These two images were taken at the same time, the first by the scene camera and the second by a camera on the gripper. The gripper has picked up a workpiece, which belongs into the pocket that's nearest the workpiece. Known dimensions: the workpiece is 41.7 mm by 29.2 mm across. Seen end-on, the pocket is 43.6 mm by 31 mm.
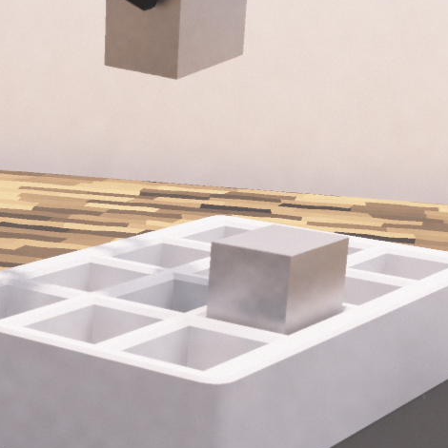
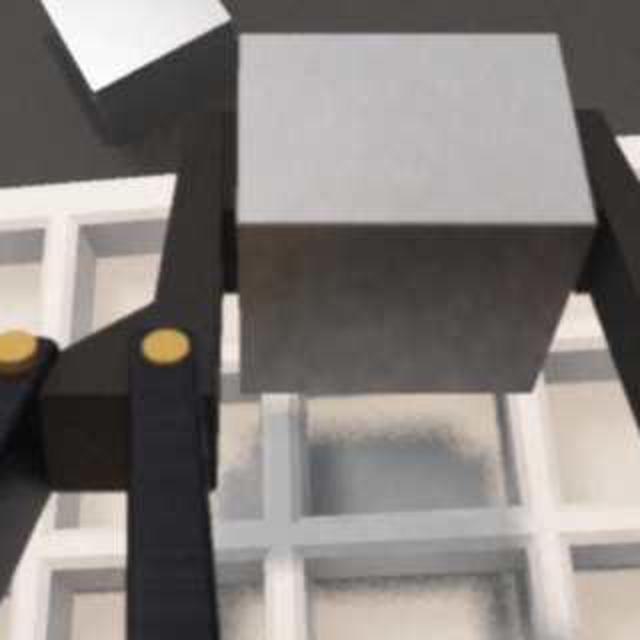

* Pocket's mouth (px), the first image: (178, 291)
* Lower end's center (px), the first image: (174, 60)
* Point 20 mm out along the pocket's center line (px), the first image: (181, 236)
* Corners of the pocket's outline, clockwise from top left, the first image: (107, 294), (174, 273), (247, 288), (182, 310)
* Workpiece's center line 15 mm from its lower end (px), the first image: (176, 16)
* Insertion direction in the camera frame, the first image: [-0.03, 0.96, 0.28]
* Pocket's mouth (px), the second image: (404, 430)
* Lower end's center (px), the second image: (379, 303)
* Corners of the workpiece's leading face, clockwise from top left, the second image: (240, 220), (505, 220), (531, 394), (239, 394)
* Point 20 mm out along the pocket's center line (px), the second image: (398, 396)
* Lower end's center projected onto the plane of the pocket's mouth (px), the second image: (406, 466)
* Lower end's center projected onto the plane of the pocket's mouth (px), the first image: (161, 287)

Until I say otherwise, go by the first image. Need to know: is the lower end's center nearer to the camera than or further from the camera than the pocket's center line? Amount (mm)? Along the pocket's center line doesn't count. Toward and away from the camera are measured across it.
Further, 4 mm

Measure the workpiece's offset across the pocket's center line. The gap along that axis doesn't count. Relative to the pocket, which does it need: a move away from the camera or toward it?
toward

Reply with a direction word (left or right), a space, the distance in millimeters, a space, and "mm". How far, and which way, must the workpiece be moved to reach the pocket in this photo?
right 6 mm

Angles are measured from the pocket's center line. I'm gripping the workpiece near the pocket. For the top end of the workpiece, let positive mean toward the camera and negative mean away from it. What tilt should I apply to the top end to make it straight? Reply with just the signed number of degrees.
-9.9

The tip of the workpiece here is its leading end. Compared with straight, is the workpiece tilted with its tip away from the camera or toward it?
It's tilted with its tip away from the camera.

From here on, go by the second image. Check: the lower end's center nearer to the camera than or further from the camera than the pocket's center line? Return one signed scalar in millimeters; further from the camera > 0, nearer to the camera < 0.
-7

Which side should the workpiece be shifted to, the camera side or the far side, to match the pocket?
The far side, 7 mm.
